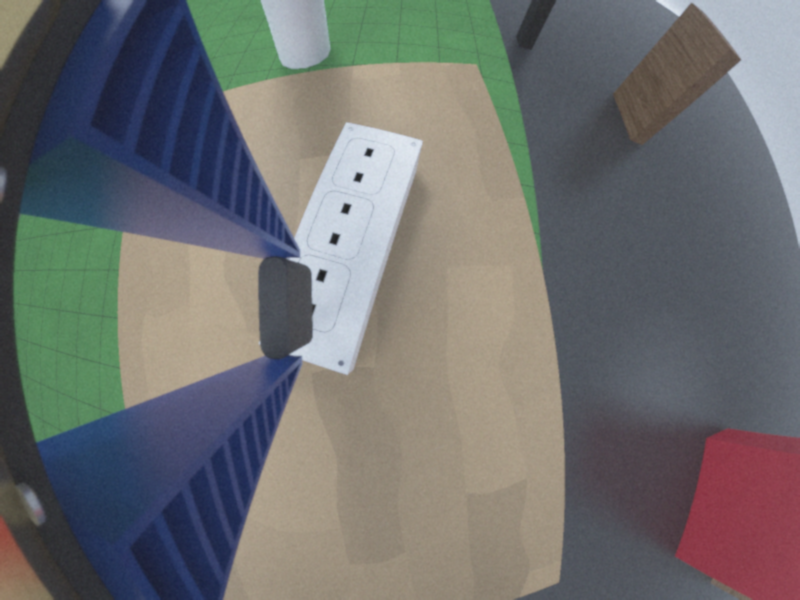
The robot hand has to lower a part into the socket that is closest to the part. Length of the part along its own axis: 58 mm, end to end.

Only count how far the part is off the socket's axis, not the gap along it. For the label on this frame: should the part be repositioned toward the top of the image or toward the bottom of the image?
Top
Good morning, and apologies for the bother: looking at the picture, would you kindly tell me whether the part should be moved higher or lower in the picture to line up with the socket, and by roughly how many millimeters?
Higher, by 7.7 mm
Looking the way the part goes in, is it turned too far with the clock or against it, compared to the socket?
Against it
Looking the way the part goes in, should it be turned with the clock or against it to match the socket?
With it
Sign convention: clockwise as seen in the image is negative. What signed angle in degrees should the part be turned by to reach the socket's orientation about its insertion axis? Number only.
-17.3
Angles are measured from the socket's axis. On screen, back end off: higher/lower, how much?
Lower, 9.8°
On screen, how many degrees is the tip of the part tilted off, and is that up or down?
9.8°, up
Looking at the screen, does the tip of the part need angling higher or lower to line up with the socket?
Lower
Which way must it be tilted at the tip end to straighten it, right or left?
left
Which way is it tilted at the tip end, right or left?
right
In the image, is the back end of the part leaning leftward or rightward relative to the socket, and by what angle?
Leftward, 3.3°
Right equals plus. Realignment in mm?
2.2 mm
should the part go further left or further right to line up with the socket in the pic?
further right
